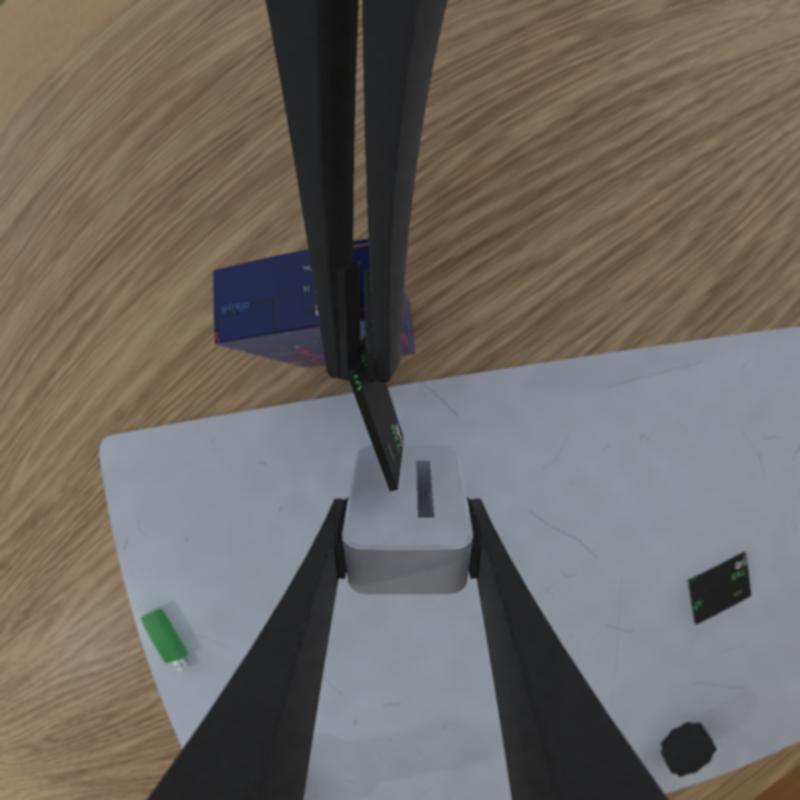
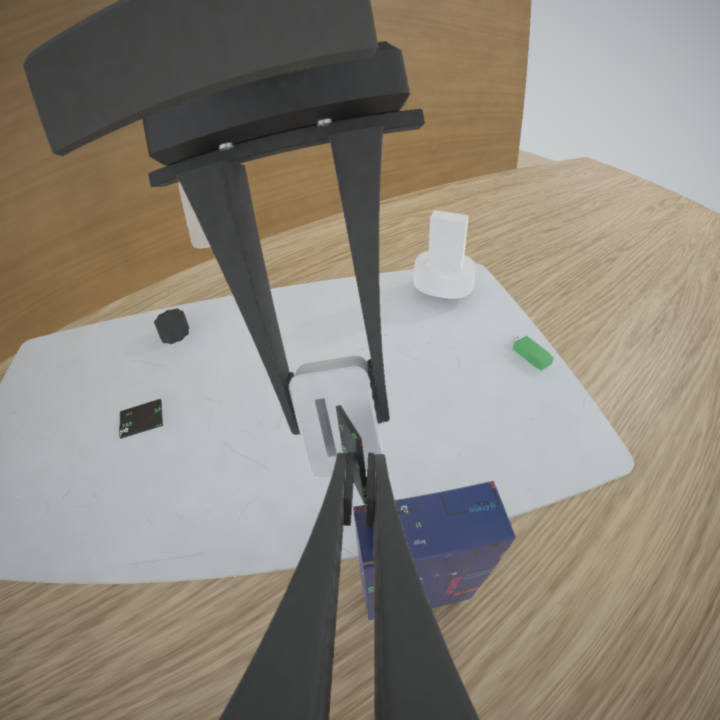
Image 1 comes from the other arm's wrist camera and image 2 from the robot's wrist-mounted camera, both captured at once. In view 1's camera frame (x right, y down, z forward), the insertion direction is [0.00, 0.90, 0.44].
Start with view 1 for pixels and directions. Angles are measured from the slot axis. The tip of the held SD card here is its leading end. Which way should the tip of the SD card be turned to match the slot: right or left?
Left

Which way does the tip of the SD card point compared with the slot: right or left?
Right

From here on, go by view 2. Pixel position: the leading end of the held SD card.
[342, 434]

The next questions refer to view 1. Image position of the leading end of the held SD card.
[397, 463]

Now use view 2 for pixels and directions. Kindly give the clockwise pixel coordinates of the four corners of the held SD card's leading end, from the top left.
[335, 405], [340, 404], [349, 461], [343, 462]

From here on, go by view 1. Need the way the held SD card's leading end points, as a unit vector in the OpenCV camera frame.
[0.27, 0.87, 0.42]

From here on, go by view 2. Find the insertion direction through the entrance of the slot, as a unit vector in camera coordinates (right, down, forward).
[0.01, -0.28, 0.96]

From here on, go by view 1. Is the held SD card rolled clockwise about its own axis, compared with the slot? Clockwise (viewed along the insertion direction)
Yes

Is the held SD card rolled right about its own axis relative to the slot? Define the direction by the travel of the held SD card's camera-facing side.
No

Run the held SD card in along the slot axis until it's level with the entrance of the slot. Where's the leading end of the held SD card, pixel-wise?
[398, 487]

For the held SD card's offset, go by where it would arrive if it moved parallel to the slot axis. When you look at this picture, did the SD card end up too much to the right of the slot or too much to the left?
left

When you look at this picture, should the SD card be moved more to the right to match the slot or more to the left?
right

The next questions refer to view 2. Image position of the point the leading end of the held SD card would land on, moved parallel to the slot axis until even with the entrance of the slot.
[343, 425]

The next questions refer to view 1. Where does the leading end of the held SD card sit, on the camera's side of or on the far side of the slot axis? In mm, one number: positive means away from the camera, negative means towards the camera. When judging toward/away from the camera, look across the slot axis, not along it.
0

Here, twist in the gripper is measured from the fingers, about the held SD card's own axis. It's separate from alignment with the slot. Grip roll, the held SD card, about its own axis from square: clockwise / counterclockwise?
Counterclockwise

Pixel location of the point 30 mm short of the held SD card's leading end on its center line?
[362, 359]

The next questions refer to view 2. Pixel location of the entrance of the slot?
[326, 428]

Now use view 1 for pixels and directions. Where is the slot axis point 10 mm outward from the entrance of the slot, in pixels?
[425, 455]

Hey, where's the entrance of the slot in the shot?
[424, 486]

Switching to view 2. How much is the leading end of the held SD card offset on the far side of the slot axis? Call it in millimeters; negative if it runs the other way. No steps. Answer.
-3

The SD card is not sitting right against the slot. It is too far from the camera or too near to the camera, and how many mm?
Too near to the camera, by 3 mm.

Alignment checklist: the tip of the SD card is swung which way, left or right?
left

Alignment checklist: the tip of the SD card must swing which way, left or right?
right
